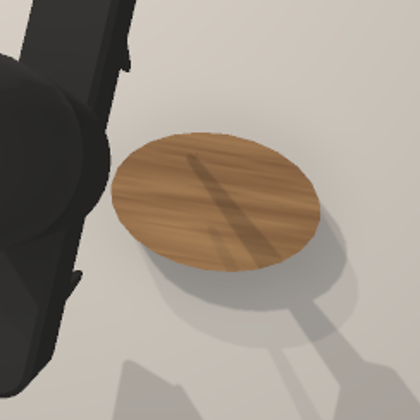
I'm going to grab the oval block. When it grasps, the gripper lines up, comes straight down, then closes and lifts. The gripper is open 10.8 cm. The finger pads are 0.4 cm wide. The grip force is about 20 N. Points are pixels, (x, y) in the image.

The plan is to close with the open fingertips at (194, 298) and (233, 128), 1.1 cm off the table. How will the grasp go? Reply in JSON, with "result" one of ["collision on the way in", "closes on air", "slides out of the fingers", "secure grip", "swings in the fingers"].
{"result": "secure grip"}
